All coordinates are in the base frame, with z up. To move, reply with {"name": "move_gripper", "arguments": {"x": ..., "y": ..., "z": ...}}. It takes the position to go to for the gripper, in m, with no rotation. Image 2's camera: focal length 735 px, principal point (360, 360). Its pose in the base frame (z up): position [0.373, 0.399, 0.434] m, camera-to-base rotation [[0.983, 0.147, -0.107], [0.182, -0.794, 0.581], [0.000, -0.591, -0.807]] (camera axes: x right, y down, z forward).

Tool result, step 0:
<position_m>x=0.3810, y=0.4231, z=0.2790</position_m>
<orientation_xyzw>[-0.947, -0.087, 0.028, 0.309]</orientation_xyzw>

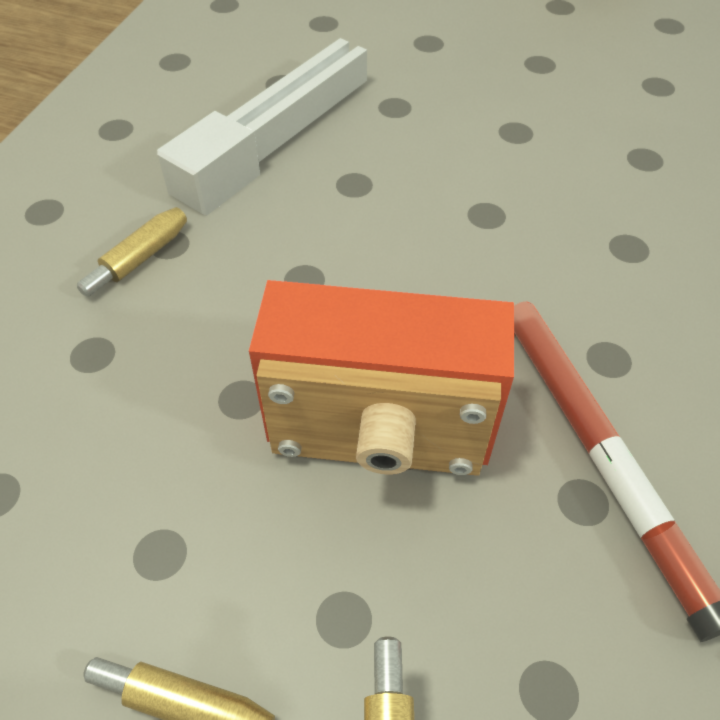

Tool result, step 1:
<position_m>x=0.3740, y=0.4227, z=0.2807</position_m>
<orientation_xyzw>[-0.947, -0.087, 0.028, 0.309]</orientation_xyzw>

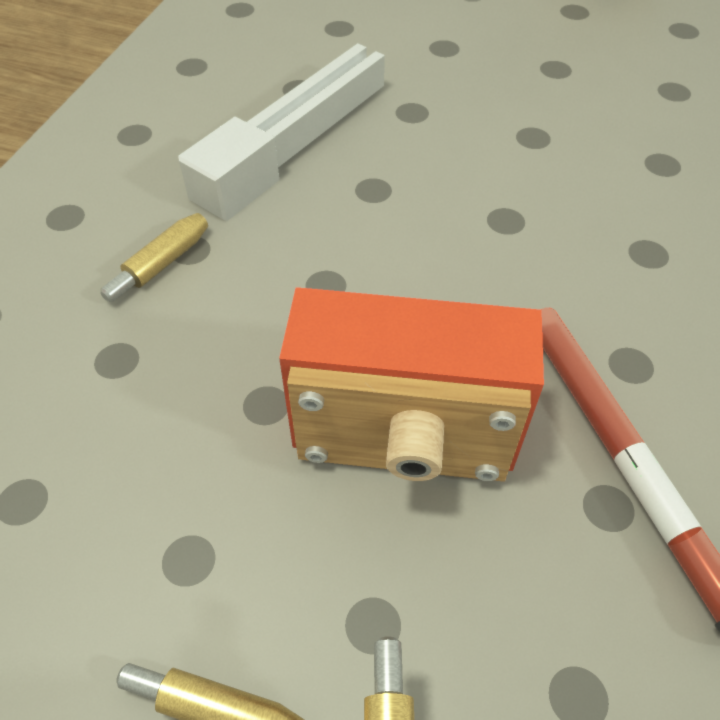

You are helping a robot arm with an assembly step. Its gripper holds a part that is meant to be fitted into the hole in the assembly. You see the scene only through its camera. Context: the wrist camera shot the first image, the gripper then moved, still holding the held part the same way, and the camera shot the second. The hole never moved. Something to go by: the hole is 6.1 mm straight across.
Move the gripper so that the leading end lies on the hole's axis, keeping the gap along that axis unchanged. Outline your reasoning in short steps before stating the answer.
Now at x=0.3740, y=0.4227, z=0.2807
Move by x=0.0022, y=0.0001, z=-0.0019
x: 0.3740 + 0.0022 = 0.3762
y: 0.4227 + 0.0001 = 0.4228
z: 0.2807 - 0.0019 = 0.2788
Answer: {"name": "move_gripper", "arguments": {"x": 0.3762, "y": 0.4228, "z": 0.2788}}

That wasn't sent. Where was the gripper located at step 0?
x=0.3810, y=0.4231, z=0.2790

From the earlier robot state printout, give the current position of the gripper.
x=0.3740, y=0.4227, z=0.2807
